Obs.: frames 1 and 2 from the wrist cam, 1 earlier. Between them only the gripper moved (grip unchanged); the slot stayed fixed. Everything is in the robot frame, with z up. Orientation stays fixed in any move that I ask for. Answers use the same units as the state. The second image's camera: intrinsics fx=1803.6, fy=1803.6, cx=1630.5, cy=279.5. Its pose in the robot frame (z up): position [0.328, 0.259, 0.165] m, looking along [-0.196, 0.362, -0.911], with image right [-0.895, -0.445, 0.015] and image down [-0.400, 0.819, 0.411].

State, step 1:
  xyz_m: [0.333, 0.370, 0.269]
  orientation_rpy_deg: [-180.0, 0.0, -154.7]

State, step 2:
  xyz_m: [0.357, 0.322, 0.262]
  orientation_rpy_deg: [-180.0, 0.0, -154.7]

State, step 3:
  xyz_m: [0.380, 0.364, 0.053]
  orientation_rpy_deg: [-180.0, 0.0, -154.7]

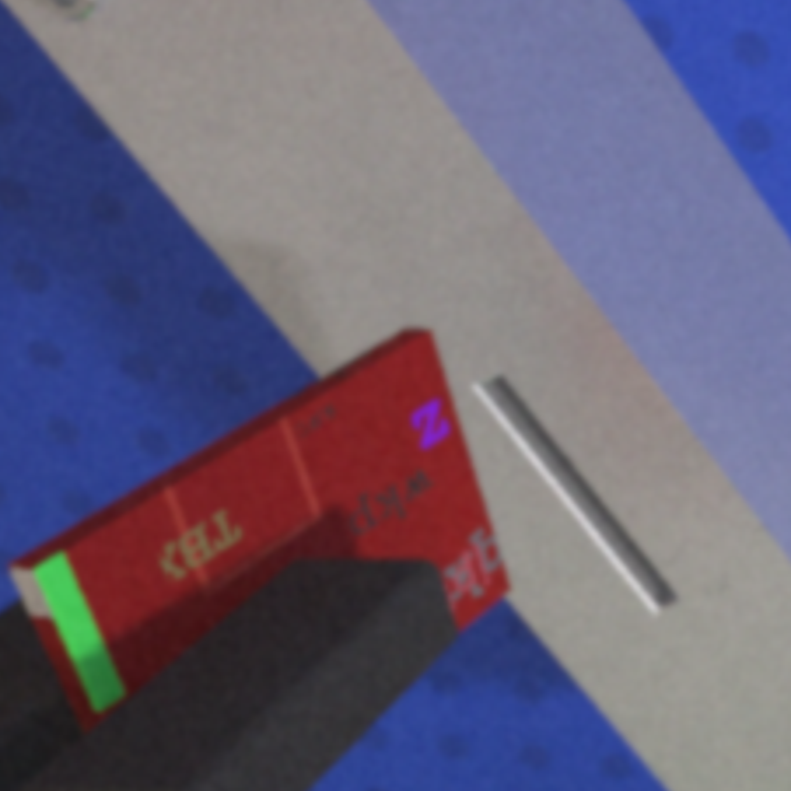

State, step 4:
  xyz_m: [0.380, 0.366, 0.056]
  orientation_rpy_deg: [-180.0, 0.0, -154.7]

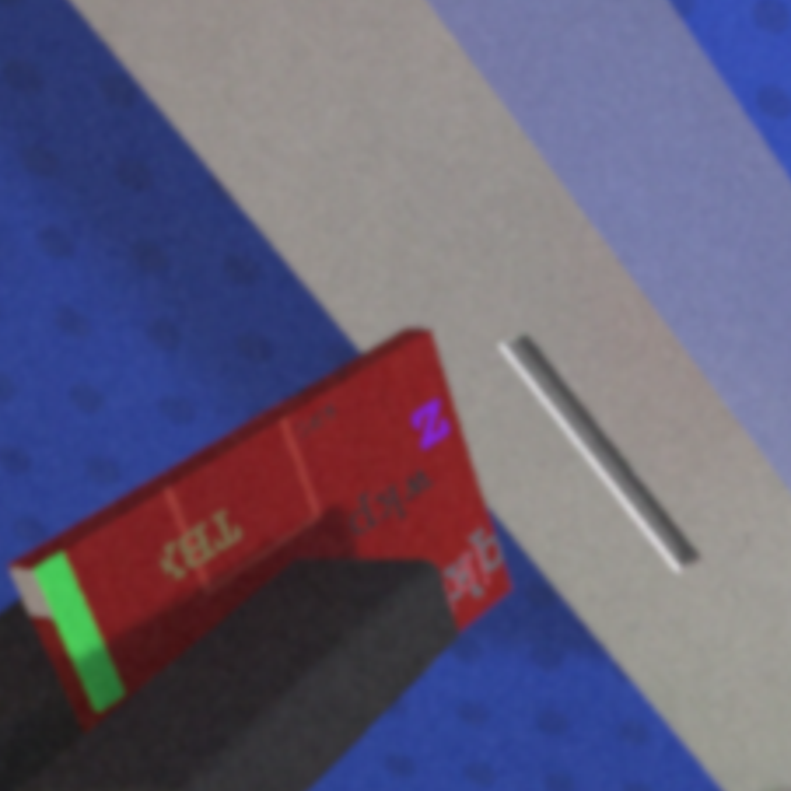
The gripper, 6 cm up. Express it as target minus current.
[0.000, 0.000, 0.060]
